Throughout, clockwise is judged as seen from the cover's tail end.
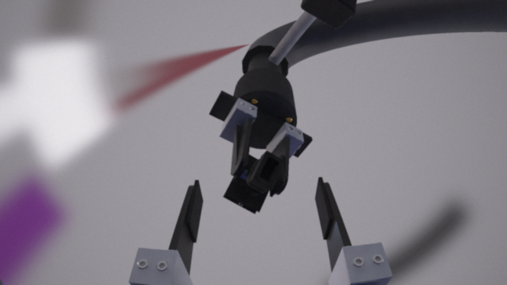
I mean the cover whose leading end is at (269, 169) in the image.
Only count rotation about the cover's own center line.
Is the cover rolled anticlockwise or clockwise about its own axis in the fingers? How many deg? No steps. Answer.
8 degrees anticlockwise
